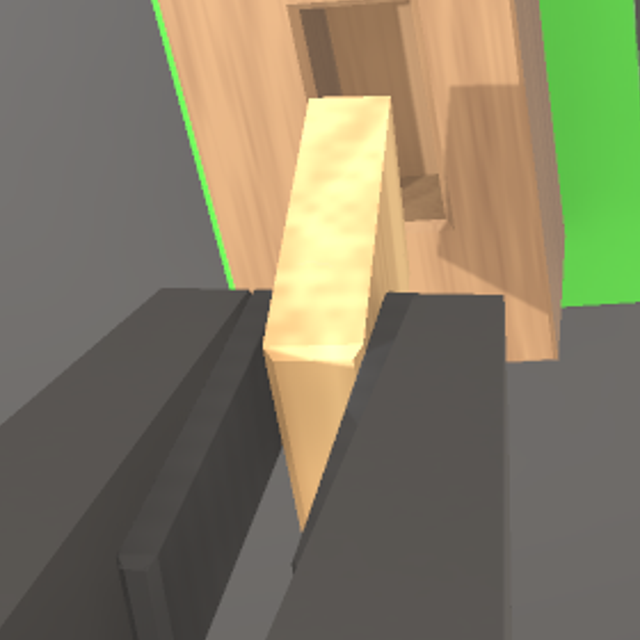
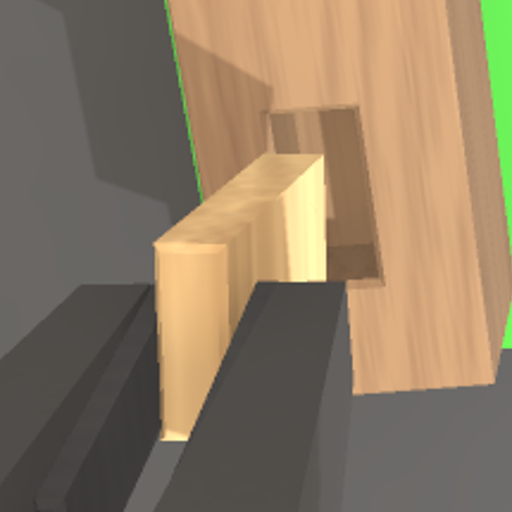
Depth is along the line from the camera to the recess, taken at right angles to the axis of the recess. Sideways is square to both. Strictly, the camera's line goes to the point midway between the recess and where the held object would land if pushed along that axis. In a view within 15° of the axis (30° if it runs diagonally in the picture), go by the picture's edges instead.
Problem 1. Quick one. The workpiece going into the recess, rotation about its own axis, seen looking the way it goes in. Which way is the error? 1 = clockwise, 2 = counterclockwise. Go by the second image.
1
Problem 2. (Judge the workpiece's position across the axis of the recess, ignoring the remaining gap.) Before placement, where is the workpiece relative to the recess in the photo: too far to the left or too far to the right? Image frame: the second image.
It's too far to the left.
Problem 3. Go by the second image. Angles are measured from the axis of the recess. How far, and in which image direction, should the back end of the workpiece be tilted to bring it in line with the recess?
7° to the right
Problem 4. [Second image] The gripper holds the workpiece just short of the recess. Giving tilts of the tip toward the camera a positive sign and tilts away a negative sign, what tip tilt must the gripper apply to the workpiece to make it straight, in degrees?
+6°
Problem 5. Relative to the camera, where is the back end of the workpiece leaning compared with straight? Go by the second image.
Toward the camera
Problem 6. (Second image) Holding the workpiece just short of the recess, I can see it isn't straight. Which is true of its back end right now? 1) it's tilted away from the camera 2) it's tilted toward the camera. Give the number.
2
